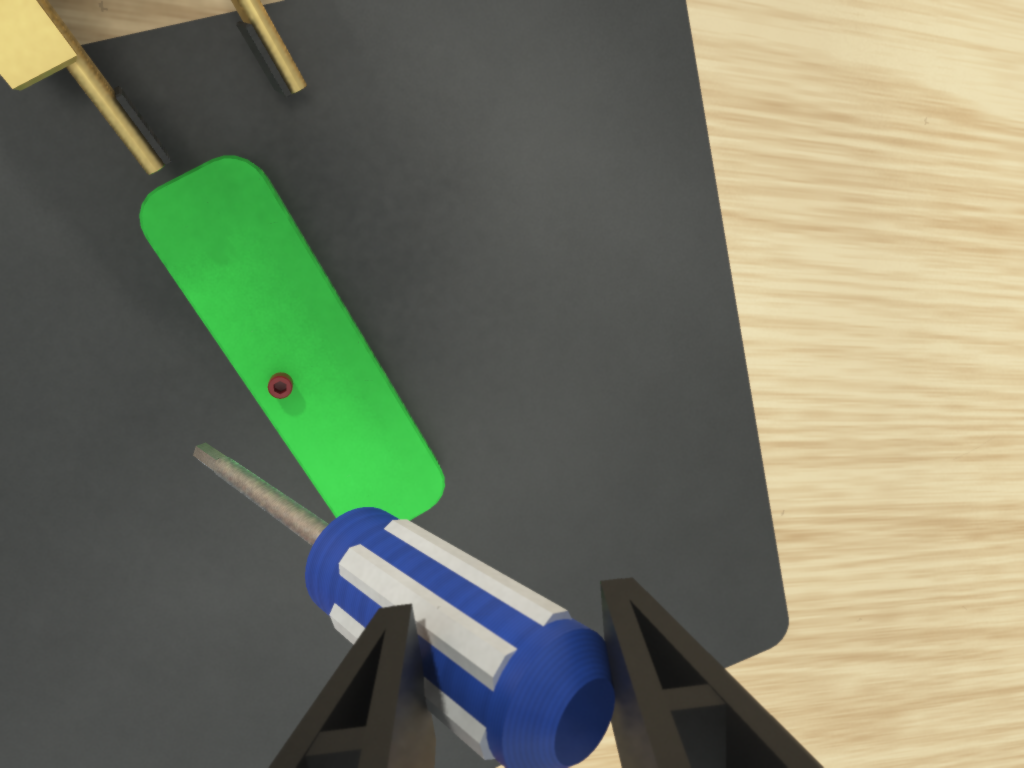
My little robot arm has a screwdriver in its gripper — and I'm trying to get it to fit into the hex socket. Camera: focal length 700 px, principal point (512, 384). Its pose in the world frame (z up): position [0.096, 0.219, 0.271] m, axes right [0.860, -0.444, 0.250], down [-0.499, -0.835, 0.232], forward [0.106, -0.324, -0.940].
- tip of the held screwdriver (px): (202, 451)
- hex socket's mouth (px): (280, 387)
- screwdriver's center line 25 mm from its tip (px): (261, 493)
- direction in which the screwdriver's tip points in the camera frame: [-0.67, -0.18, 0.72]

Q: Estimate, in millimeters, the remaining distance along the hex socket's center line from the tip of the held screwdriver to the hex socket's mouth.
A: Unclear when looking along the axis: roughly 66 to 88 mm. A side view would settle it.
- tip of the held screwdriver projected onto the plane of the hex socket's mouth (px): (248, 361)

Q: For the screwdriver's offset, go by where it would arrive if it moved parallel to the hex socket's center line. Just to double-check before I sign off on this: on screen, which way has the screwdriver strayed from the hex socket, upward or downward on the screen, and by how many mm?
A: Upward, 8 mm

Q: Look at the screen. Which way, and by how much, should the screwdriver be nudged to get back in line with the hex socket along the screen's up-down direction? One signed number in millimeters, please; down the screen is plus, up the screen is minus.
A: +8 mm

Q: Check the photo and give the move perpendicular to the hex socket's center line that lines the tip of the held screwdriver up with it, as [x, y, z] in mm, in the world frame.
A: [3.3, -10.7, 0.0]

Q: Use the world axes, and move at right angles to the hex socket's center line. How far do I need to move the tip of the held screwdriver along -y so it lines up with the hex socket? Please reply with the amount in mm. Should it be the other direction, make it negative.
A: 11

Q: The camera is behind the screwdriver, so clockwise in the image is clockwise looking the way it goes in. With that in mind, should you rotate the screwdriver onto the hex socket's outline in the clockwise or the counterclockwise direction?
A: Rotate it in the counterclockwise direction.

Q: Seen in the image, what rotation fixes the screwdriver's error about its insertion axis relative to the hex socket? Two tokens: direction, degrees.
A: anticlockwise 19.5

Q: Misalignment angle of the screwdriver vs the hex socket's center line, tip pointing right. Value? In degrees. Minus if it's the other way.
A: -27.9

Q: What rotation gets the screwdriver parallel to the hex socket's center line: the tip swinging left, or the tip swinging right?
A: right

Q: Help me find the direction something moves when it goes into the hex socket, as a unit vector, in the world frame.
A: [0.00, 0.00, -1.00]
